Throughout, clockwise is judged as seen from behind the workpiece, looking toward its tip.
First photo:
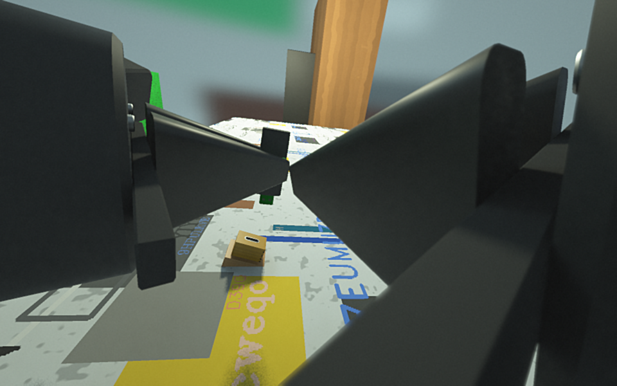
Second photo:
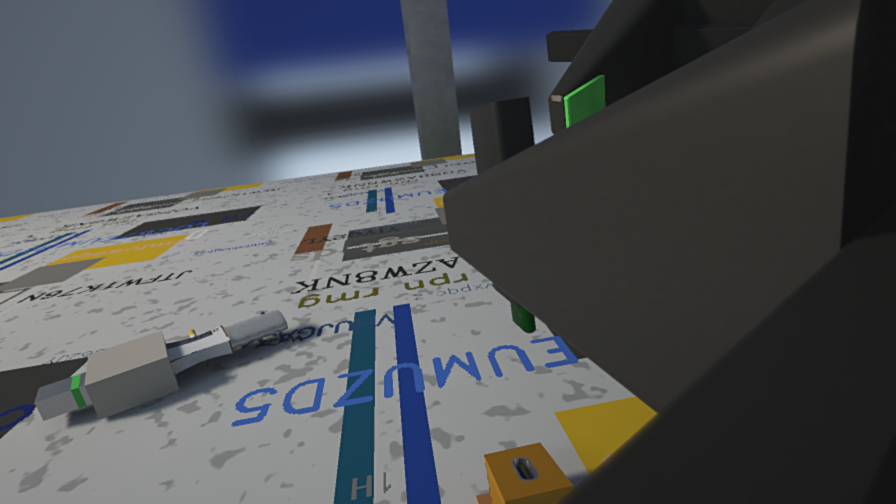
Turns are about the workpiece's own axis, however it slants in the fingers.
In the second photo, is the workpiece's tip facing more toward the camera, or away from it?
away

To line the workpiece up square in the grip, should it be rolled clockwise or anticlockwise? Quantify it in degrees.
24 degrees anticlockwise
